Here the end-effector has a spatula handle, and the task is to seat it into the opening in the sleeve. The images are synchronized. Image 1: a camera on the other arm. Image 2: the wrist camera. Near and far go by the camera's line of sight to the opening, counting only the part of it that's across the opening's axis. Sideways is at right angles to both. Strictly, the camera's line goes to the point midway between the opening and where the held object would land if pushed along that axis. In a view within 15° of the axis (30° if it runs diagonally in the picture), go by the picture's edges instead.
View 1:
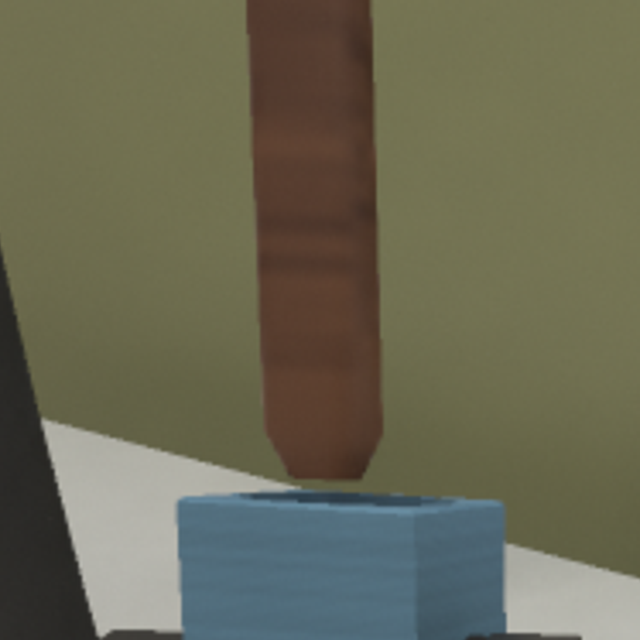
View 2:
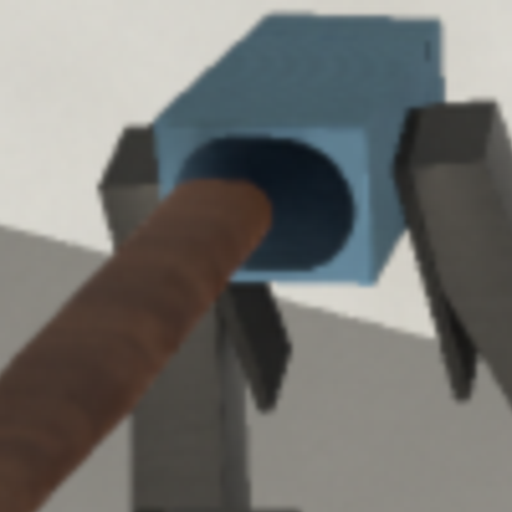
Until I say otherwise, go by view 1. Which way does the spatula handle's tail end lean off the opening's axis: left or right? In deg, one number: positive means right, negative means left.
0
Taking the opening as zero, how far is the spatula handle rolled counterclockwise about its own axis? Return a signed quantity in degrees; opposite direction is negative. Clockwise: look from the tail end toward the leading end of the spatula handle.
0
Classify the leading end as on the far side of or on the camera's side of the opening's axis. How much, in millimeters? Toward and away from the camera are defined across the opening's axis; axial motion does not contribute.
2.4 mm to the far side
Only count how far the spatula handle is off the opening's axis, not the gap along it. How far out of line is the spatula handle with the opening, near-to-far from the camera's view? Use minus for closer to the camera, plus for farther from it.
+2.4 mm
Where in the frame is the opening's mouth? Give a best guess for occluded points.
(350, 498)
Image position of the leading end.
(325, 478)
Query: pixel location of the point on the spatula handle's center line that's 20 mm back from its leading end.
(317, 243)
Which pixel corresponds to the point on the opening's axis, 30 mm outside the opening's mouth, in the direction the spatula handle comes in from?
(340, 138)
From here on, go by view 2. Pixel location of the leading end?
(230, 198)
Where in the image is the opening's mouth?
(265, 205)
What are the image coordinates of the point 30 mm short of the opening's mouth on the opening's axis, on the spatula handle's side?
(179, 313)
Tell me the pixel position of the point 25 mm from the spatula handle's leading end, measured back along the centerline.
(155, 287)
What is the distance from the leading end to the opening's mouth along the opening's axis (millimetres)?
1.6
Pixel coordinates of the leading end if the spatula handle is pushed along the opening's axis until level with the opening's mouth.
(234, 193)
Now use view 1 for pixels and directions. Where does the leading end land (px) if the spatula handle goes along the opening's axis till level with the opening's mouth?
(326, 496)
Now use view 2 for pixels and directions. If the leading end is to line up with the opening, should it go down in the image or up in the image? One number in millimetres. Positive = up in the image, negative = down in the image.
-1.1
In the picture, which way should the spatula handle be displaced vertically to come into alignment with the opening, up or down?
Down
